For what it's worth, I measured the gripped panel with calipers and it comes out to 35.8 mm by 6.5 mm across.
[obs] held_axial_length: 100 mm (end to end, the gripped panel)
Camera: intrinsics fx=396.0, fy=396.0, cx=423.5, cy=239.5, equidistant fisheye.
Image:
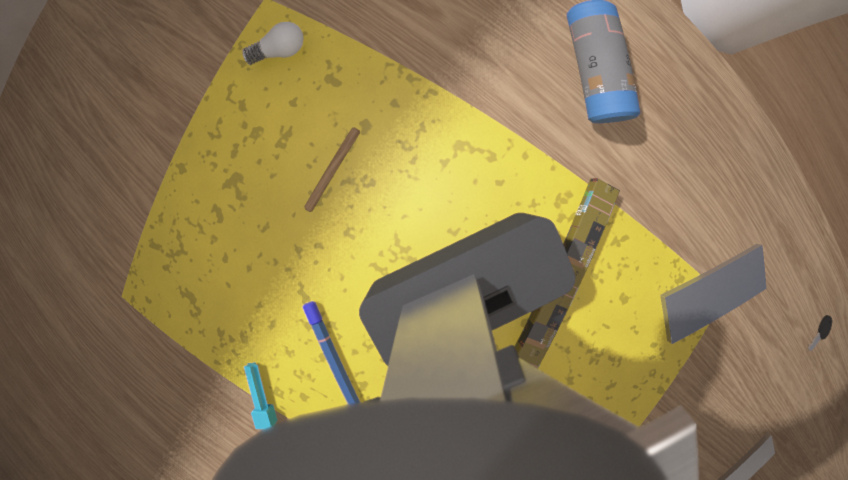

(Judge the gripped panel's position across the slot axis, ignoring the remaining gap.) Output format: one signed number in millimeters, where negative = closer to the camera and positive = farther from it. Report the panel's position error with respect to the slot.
-13.6
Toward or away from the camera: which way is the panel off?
Toward the camera
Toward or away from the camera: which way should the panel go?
Away from the camera
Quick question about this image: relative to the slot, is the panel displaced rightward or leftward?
It's displaced leftward.
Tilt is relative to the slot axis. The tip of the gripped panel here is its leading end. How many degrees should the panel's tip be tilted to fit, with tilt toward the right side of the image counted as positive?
-4°
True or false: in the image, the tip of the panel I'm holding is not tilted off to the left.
True
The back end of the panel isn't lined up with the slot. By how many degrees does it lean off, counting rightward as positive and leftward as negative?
-4°
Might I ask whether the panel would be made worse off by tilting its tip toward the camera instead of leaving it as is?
Yes
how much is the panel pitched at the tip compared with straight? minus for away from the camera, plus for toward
+5°
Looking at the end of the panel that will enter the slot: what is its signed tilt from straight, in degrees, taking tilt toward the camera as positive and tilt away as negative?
5°
